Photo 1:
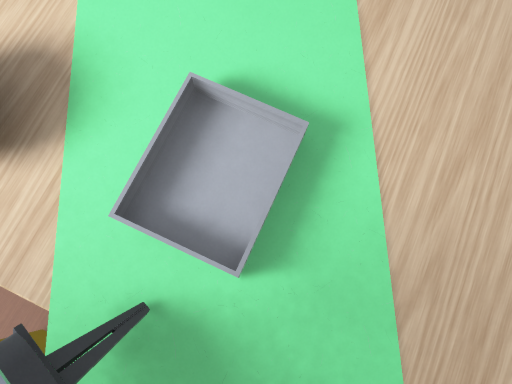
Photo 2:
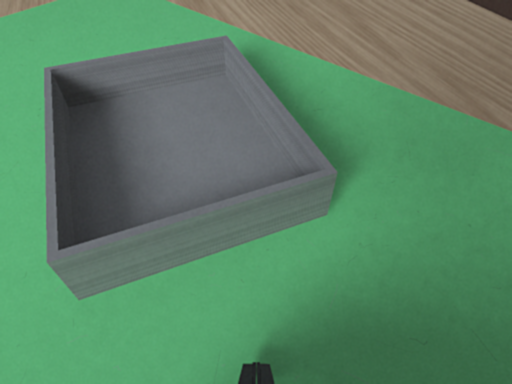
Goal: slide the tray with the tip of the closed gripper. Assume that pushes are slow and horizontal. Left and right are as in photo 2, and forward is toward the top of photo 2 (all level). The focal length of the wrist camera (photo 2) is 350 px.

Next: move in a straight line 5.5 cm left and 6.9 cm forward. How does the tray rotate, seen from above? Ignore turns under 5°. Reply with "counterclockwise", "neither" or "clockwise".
clockwise

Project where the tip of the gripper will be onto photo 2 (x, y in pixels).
(146, 222)

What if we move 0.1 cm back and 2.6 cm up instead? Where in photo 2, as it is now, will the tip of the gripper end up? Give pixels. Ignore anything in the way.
(256, 351)

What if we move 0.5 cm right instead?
(268, 371)
